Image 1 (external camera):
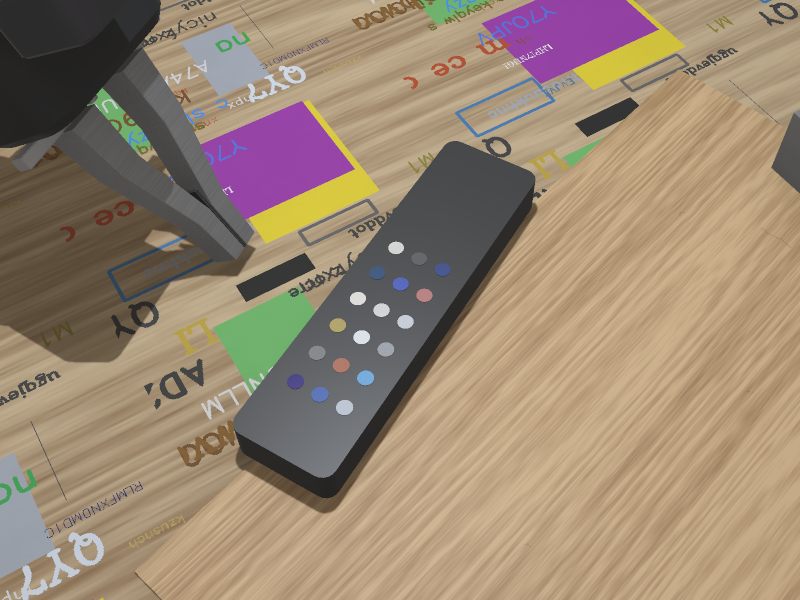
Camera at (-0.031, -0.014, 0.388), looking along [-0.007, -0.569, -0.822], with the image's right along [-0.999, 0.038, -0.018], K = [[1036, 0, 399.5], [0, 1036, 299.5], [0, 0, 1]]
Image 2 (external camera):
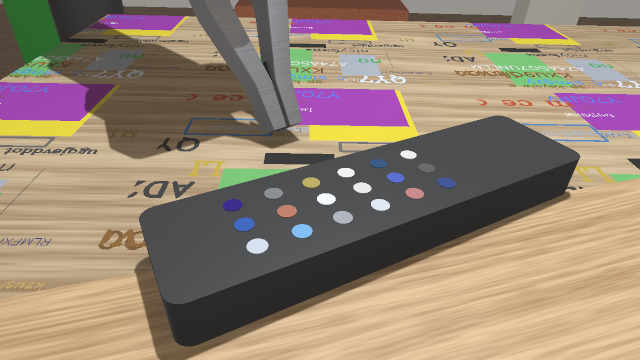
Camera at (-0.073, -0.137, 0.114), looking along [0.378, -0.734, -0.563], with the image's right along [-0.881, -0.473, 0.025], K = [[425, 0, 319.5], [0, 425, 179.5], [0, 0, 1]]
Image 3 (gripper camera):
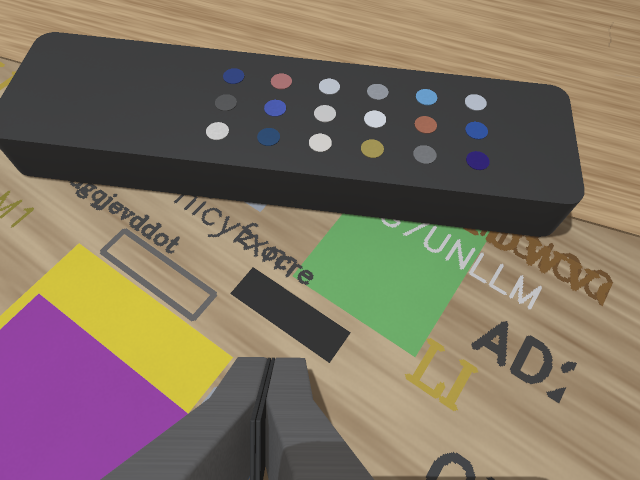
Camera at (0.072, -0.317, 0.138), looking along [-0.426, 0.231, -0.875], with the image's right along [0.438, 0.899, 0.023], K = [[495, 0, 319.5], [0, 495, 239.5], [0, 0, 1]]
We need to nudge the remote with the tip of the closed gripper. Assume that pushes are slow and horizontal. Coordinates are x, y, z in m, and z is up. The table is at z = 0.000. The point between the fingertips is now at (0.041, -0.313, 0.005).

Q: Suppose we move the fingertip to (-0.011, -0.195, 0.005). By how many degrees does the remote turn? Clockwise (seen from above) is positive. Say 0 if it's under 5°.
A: -26

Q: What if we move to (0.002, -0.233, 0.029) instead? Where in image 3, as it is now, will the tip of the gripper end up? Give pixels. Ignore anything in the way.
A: (464, 122)
